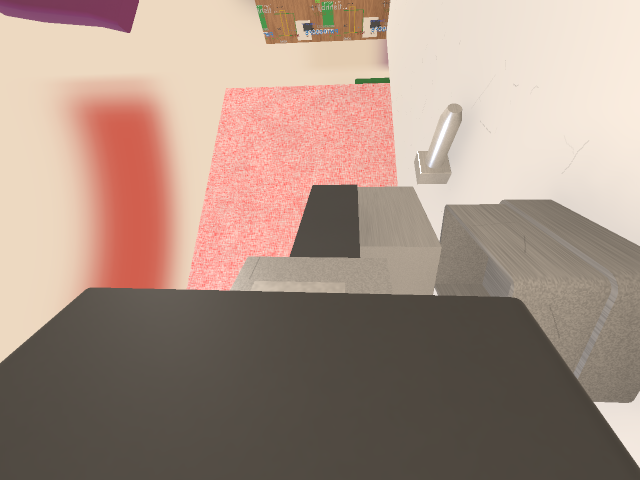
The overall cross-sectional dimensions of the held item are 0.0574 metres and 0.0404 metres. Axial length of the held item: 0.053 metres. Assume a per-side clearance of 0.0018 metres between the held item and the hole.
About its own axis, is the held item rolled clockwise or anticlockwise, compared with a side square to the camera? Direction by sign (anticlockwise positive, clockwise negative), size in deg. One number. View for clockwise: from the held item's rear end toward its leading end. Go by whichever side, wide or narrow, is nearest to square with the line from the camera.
-34
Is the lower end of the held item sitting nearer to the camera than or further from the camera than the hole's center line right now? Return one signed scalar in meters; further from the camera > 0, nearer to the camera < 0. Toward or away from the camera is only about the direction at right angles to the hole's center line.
0.016
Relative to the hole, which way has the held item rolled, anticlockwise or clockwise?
clockwise
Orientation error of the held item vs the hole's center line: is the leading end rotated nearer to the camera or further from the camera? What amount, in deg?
1° nearer
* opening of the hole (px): [461, 283]
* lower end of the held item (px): [419, 249]
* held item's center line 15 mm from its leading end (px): [387, 248]
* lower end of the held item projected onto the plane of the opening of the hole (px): [446, 249]
